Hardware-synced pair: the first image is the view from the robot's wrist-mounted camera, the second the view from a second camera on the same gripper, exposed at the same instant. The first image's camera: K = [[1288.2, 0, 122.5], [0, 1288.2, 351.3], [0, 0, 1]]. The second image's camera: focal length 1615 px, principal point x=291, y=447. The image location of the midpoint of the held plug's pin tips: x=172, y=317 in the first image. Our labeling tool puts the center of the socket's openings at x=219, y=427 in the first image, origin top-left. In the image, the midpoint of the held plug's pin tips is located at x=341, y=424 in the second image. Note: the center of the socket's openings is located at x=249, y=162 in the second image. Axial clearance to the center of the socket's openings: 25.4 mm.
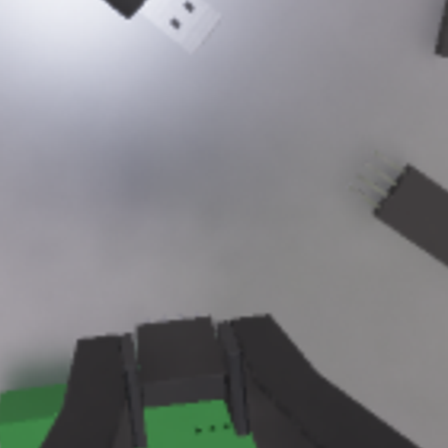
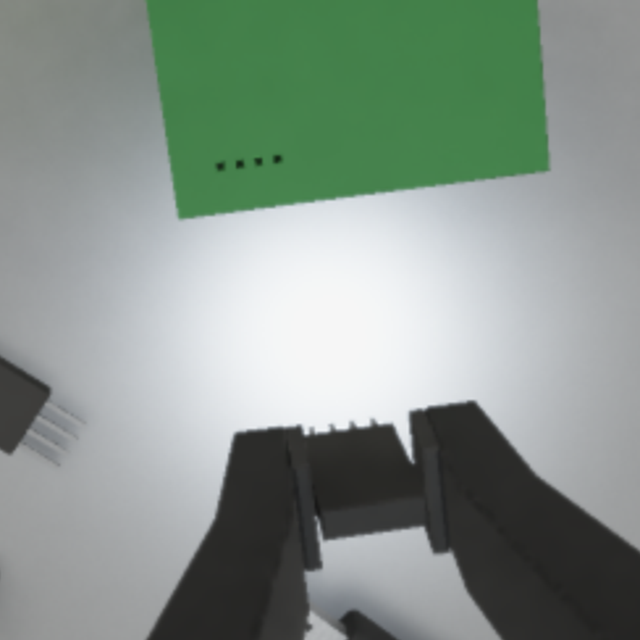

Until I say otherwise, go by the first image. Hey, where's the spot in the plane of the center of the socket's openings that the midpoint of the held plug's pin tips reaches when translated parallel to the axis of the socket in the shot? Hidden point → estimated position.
x=161, y=275

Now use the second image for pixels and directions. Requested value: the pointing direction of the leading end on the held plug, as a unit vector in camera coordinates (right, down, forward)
[-0.07, -0.30, 0.95]

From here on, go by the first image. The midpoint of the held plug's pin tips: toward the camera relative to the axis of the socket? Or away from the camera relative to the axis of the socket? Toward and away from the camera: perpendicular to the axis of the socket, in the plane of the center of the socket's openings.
Toward

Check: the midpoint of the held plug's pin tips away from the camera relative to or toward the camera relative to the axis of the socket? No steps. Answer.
Toward

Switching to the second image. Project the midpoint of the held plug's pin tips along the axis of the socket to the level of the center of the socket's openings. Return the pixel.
x=328, y=369

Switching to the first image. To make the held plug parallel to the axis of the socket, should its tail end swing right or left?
Right

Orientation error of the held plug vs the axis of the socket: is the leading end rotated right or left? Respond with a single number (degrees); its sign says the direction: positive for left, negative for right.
-2

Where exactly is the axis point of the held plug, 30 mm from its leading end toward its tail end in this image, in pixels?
x=182, y=383

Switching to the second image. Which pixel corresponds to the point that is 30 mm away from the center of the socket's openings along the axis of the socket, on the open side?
x=253, y=200

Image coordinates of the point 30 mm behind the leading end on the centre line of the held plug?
x=371, y=508

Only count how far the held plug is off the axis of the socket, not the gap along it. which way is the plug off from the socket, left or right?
right

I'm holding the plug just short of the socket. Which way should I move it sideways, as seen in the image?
Left.
